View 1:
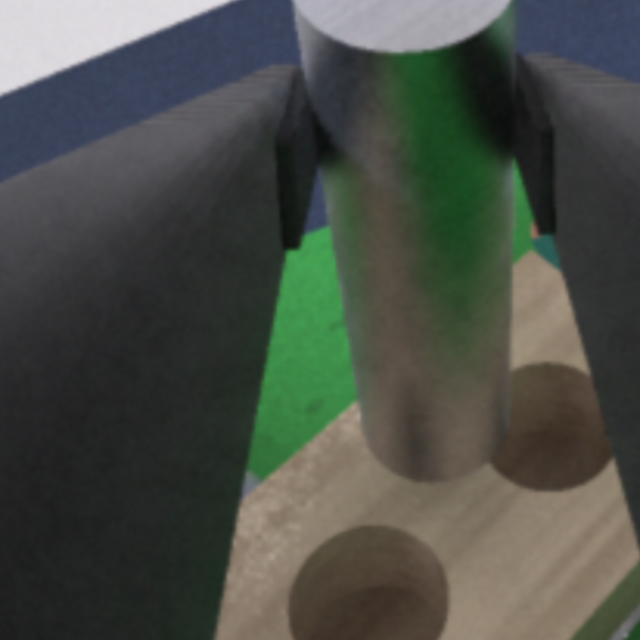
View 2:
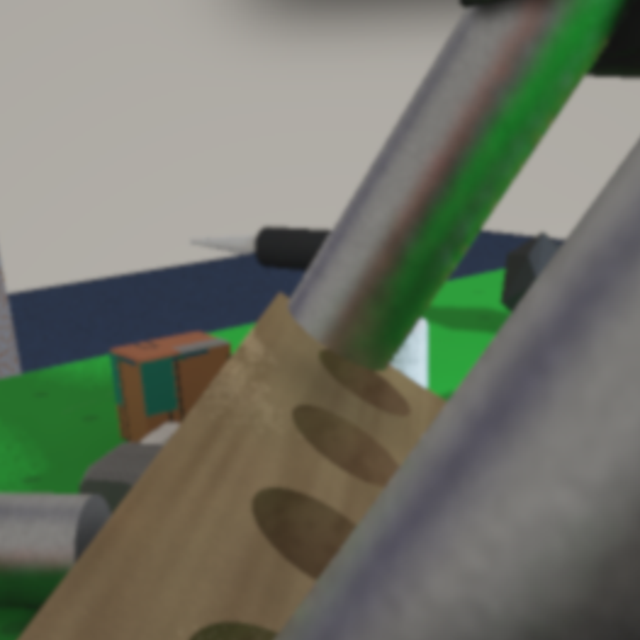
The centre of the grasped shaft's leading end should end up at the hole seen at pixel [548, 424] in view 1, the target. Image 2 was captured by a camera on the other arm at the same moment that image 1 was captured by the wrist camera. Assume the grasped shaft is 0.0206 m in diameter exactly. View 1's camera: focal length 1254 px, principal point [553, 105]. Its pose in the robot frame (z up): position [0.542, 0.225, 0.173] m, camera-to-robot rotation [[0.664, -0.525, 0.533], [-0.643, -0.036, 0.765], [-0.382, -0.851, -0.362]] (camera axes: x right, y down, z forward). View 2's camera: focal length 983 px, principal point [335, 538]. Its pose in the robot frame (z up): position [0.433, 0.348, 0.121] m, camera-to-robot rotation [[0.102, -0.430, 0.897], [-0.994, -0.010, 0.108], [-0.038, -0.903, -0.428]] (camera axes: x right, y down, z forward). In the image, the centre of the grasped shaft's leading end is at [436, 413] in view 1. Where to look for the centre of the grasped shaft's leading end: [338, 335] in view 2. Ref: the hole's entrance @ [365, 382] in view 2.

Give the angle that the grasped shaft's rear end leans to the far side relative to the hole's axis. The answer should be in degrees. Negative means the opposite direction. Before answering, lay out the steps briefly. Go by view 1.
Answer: If it were straight, the grasped shaft would be seen about 29° from end-on
It's seen about 29° from end-on
Its rear end leans 29 - 29 = 0°
=> 0

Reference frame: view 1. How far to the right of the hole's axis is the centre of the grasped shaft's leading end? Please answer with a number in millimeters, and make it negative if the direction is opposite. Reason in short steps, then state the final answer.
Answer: Tip at [436, 413], hole at [548, 424]
Gap along the axis ≈ 8.4 mm
Pushed straight in, it lands at [437, 442]
Its miss has a component of 110.7 px left
Scale that way ≈ 6.91 px/mm
Offset = 110.7 / 6.91 = 16.0 mm
=> -16.0

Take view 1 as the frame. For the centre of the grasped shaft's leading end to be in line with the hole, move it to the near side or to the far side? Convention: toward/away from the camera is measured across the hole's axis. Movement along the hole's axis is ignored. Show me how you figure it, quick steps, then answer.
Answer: View 1: tip at [436, 413], hole at [548, 424]
View 2: tip at [338, 335], hole at [365, 382]
Let g be the gap along the axis, d the offset away from view 1's camera, and s the offset to the right in view 1
s ≈ -16.0 mm
In view 1 it looks 0.0 mm out along the axis: 0.48 g + 0.87 d + 0.08 s = 0.0
In view 2 it looks 4.2 mm out along the axis: 0.96 g + 0.19 d + 0.2 s = 4.2
Solving: g = 8.3 mm, d = -3.1 mm
=> Far side

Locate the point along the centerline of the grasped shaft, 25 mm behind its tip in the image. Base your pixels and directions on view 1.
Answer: [428, 314]

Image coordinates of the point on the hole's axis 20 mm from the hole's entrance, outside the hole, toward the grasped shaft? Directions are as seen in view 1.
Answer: [555, 351]

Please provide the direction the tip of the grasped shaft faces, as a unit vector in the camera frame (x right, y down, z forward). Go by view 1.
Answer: [-0.03, 0.68, 0.74]

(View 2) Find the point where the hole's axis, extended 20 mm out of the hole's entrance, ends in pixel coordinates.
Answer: [424, 294]

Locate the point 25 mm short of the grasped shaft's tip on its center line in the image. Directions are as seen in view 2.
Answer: [419, 209]

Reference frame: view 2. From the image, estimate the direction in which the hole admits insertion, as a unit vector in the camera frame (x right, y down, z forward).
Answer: [-0.53, 0.74, 0.41]

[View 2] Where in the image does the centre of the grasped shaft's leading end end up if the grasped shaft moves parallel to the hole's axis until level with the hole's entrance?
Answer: [313, 373]
